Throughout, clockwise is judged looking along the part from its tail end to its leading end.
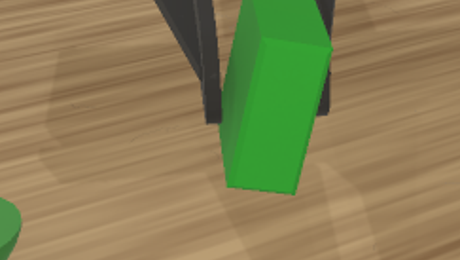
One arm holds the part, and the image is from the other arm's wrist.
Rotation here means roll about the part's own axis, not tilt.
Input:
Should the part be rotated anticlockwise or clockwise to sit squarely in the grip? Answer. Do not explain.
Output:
Clockwise

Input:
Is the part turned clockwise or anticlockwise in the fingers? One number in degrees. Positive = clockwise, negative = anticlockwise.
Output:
-13.8
